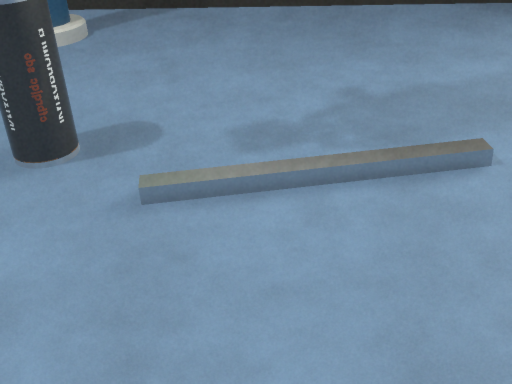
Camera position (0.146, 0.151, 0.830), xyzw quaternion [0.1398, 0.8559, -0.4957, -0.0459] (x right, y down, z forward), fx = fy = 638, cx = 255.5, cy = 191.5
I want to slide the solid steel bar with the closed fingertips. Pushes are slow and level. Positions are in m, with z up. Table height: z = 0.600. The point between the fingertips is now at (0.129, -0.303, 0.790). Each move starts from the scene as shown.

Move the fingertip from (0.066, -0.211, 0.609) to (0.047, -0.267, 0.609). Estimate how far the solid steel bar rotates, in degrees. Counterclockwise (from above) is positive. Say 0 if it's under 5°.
-19

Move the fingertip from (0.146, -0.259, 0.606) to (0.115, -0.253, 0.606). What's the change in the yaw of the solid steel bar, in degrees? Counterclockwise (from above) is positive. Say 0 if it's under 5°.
0

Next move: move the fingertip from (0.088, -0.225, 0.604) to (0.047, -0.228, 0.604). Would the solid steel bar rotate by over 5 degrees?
No

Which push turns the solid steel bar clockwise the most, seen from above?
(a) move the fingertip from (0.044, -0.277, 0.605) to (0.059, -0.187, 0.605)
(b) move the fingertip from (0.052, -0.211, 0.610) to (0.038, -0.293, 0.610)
(b)

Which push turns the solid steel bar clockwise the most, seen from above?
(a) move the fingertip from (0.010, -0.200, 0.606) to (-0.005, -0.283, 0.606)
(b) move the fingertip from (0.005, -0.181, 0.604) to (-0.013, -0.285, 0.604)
(a)
